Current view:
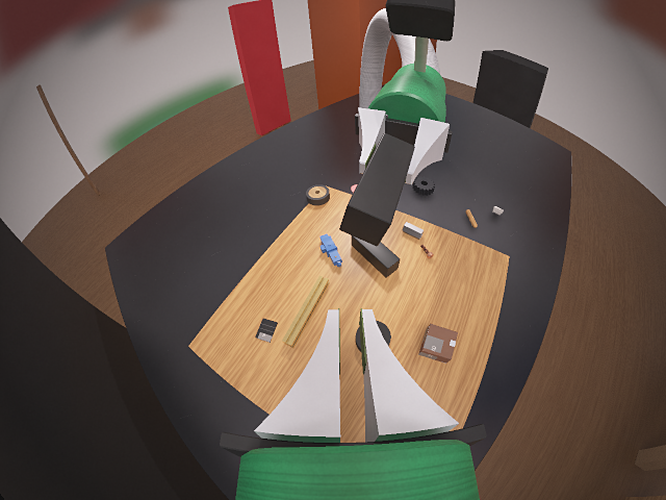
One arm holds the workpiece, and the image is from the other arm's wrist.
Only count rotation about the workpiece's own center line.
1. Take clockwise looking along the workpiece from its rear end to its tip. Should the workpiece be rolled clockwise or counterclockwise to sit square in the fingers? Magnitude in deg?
15° clockwise
